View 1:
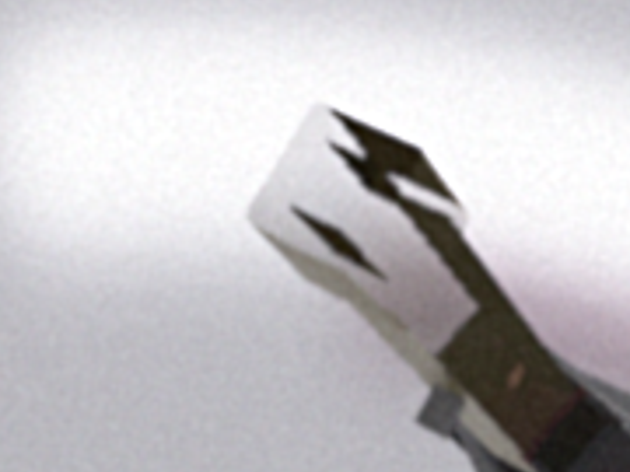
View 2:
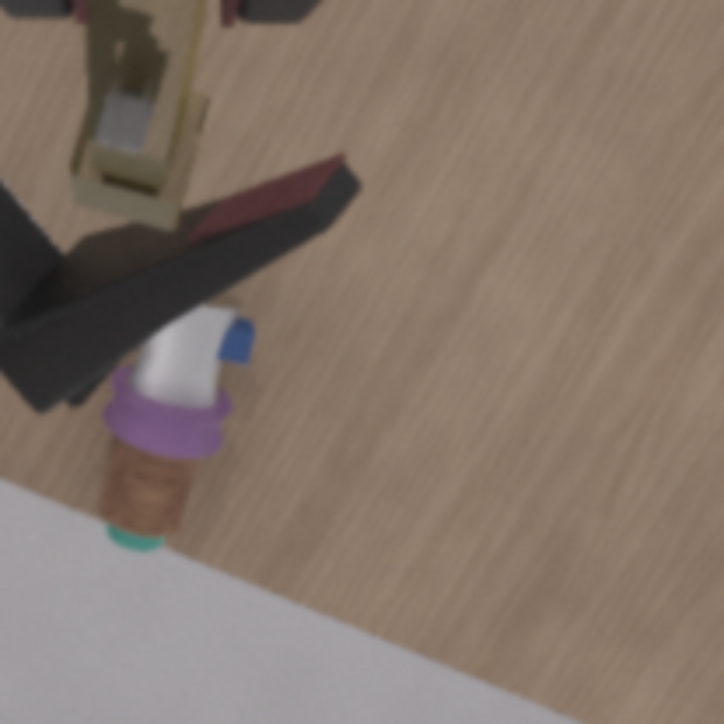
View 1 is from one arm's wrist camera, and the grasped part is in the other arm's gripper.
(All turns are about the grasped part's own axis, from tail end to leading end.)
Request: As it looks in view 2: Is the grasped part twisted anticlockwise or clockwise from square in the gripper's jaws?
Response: clockwise
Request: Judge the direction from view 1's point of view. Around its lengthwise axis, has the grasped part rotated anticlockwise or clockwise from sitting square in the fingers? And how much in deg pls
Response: anticlockwise, 14°
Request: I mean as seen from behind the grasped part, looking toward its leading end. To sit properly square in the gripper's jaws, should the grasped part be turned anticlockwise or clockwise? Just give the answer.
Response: anticlockwise
